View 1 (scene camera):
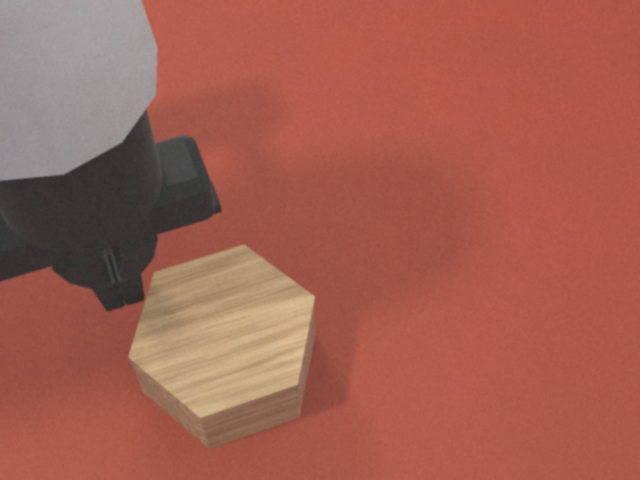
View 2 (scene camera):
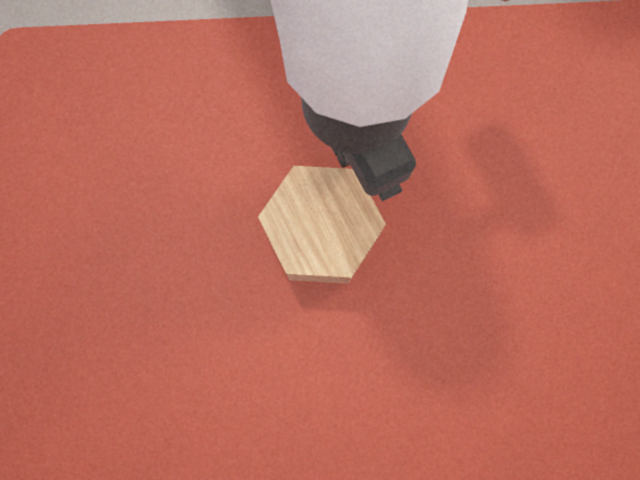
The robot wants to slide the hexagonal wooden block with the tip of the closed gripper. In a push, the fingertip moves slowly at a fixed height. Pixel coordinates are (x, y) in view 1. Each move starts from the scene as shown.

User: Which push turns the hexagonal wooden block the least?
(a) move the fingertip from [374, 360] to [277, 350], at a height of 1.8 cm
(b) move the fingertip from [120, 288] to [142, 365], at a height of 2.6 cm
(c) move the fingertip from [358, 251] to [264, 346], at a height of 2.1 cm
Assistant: (a)

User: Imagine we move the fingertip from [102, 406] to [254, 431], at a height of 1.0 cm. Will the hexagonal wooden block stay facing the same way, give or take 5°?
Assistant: No.

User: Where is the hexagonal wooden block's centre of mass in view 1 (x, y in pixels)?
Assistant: [227, 345]

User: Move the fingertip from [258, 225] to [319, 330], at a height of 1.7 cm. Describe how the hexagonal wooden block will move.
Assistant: It slides, and turns clockwise by about 15° (seen from above).

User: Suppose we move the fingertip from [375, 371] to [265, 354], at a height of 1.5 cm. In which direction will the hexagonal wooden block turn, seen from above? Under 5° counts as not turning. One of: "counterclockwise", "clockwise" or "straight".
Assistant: straight

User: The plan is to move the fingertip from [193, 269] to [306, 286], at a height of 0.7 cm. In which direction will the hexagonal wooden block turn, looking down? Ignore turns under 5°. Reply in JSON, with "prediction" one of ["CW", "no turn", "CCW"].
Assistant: {"prediction": "CW"}

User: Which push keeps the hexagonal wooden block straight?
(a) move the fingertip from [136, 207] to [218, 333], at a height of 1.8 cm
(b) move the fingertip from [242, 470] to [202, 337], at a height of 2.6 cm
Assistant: (a)

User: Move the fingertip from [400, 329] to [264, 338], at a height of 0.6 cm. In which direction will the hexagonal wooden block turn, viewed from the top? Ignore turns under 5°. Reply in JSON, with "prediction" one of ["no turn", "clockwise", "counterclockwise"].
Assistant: {"prediction": "counterclockwise"}

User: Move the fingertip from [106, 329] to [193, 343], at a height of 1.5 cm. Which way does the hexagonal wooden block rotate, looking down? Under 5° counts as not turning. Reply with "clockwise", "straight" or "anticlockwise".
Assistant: straight

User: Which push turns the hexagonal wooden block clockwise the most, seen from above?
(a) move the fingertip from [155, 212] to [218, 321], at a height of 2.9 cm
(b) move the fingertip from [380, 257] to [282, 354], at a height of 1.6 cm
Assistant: (b)
